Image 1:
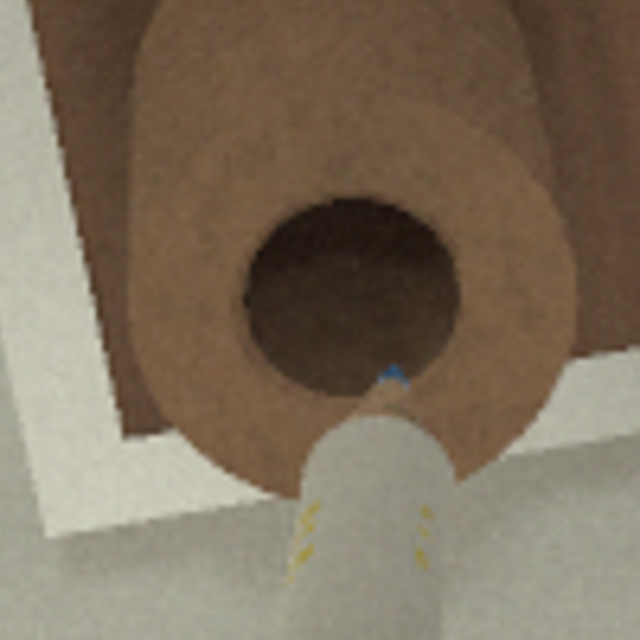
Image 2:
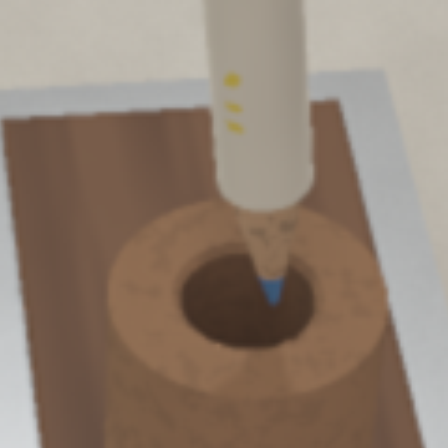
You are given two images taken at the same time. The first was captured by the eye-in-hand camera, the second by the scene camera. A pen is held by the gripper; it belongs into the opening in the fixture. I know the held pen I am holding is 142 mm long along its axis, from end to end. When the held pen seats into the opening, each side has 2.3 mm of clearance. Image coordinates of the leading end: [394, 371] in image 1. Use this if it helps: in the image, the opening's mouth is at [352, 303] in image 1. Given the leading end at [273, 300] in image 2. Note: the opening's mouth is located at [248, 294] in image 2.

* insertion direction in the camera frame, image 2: [-0.07, 0.69, 0.72]
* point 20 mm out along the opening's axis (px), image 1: [366, 435]
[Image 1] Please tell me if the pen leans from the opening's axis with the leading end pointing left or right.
right
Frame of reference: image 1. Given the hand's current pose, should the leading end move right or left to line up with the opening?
left
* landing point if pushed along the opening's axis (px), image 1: [391, 353]
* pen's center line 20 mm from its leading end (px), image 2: [263, 152]
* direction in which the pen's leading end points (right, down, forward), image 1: [0.12, -0.33, 0.94]
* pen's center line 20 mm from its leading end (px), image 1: [376, 510]
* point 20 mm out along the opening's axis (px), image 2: [258, 148]
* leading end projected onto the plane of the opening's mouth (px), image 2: [272, 320]
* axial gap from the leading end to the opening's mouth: 2.9 mm
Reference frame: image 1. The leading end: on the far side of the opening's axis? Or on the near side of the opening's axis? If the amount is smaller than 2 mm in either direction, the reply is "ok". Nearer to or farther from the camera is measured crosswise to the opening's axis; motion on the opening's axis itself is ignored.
far side
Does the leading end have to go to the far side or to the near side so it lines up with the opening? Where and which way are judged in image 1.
near side
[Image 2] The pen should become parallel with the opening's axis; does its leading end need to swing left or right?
left
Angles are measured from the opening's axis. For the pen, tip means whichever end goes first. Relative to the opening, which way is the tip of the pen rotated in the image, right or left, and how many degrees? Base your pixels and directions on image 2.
Right, 6 degrees
